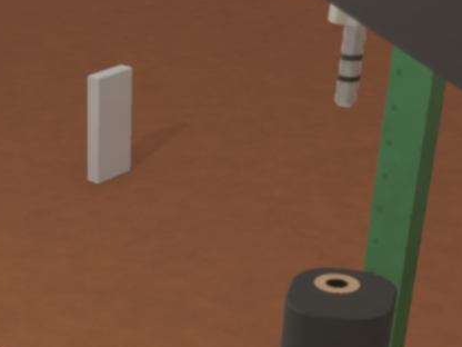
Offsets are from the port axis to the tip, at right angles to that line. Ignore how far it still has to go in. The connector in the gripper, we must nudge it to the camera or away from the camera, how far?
Away from the camera, 1.6 mm.

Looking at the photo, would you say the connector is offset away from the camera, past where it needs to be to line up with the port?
No

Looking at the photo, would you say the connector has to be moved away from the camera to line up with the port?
Yes

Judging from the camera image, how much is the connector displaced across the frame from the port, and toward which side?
2.2 mm toward the left
